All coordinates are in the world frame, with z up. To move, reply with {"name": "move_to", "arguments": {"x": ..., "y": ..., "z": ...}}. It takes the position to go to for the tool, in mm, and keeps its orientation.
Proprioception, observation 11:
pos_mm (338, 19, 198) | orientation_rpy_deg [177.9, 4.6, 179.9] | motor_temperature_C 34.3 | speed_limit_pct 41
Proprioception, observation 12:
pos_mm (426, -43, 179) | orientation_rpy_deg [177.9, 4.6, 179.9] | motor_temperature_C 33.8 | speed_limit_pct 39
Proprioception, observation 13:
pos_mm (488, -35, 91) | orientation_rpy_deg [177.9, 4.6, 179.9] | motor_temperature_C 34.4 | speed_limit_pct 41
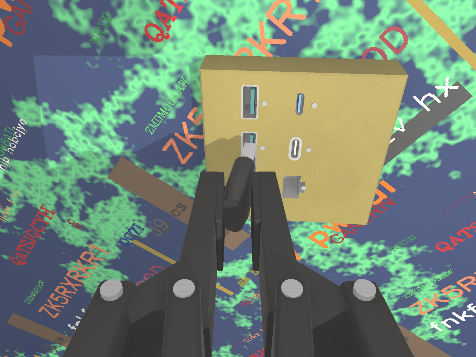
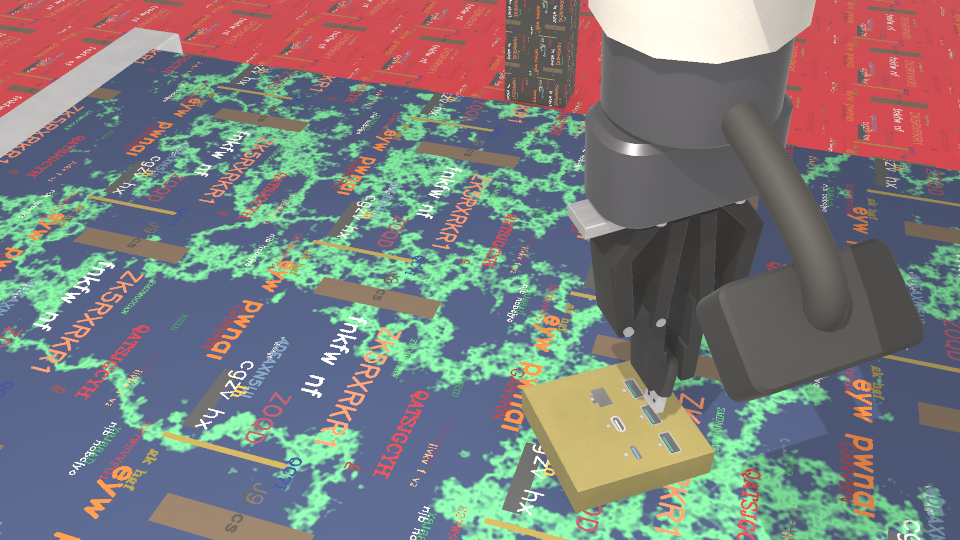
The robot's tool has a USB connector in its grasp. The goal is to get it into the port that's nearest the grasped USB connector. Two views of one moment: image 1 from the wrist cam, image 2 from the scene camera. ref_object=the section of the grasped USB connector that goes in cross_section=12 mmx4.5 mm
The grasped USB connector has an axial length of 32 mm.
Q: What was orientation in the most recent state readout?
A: [177.9, 4.6, 179.9]
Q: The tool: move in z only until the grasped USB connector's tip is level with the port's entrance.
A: {"name": "move_to", "arguments": {"x": 488, "y": -35, "z": 82}}
